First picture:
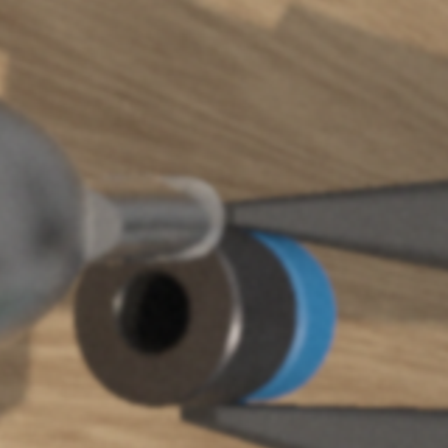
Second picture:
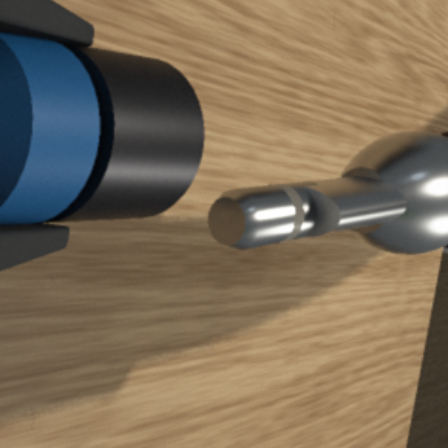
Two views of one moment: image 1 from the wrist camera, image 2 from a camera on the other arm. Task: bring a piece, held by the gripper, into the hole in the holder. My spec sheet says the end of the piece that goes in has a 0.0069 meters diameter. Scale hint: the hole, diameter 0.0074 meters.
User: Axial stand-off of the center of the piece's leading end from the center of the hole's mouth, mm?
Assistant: 6.7 mm
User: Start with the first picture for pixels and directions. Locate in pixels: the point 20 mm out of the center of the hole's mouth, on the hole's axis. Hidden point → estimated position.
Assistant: [29, 307]
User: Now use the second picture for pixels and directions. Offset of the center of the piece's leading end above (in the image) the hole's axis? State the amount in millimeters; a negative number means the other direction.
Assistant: -9.1
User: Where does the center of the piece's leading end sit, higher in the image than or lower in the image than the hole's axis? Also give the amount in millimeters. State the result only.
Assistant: 9.1 mm lower
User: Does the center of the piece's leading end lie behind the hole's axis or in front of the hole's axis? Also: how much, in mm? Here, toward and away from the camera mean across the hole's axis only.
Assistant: 6.2 mm in front
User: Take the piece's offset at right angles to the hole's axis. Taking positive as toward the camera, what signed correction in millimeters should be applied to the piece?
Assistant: -6.2 mm
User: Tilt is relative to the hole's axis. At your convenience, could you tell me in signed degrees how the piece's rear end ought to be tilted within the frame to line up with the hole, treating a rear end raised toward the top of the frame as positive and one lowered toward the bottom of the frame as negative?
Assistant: -4°
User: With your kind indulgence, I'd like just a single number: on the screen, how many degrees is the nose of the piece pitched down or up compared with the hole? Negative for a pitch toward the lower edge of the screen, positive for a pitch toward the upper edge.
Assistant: -4°
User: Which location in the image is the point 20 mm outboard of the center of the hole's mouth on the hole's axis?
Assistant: [254, 144]
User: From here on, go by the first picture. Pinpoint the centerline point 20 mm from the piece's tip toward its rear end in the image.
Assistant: [81, 219]
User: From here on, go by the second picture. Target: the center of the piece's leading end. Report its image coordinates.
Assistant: [226, 221]
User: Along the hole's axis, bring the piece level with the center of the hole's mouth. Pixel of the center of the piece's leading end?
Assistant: [186, 223]
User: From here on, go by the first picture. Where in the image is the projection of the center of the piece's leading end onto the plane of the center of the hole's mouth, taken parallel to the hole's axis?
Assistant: [228, 223]
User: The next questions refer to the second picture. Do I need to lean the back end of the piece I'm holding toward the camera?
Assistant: No.
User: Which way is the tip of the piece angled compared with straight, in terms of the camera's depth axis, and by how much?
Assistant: Away from the camera, 4°
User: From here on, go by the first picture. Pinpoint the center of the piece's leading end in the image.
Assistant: [193, 217]
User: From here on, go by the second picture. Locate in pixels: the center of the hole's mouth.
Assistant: [142, 137]
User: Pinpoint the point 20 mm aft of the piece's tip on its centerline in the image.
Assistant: [331, 204]
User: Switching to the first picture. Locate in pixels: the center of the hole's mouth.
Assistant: [152, 312]
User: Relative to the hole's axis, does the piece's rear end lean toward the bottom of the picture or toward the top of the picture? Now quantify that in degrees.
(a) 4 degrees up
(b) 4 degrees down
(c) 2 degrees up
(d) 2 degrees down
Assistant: b
